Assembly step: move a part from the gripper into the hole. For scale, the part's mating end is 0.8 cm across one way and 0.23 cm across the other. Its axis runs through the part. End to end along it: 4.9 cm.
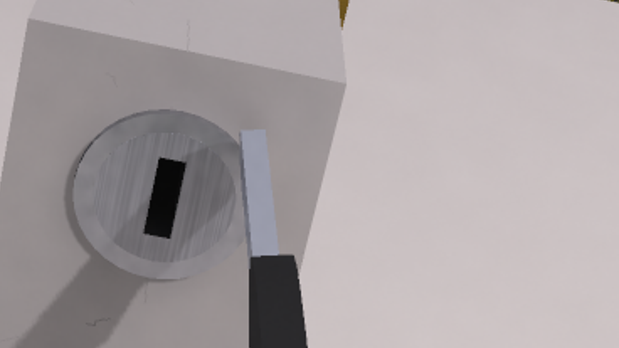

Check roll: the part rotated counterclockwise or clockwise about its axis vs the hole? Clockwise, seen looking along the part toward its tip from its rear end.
counterclockwise

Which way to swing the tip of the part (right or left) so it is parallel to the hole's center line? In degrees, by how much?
right, 6 deg

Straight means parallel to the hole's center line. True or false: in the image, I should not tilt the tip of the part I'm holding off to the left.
True

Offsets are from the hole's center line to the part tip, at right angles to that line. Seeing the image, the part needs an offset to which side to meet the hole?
The left

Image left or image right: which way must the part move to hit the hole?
Image left

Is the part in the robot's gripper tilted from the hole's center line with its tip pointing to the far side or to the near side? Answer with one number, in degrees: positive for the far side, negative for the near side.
-15

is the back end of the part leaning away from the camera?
yes

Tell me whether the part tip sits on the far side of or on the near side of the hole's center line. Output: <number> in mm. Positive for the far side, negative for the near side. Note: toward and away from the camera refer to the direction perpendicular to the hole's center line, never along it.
-7.5

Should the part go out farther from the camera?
Yes
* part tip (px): (251, 143)
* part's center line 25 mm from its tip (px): (269, 330)
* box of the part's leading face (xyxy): [239, 132, 263, 153]
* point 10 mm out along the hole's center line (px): (157, 243)
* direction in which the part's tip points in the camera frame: [-0.10, -0.61, 0.78]
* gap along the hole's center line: 1.6 mm
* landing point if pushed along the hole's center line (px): (251, 136)
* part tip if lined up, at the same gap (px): (163, 205)
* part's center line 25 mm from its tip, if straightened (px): (245, 262)
